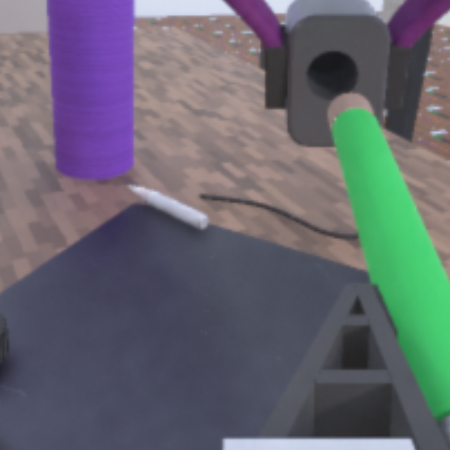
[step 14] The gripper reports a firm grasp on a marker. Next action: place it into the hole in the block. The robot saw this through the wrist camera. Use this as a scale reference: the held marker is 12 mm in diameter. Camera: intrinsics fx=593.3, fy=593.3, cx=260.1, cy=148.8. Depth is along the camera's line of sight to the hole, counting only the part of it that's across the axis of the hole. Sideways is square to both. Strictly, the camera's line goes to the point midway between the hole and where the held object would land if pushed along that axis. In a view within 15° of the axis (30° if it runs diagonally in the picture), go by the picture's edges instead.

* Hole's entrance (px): [332, 75]
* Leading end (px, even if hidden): [348, 112]
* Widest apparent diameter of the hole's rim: 53 px
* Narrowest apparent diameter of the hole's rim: 49 px
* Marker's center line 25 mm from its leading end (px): [363, 152]
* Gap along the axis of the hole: 26.2 mm
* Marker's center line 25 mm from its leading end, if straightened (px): [363, 152]
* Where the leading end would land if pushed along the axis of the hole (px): [337, 80]
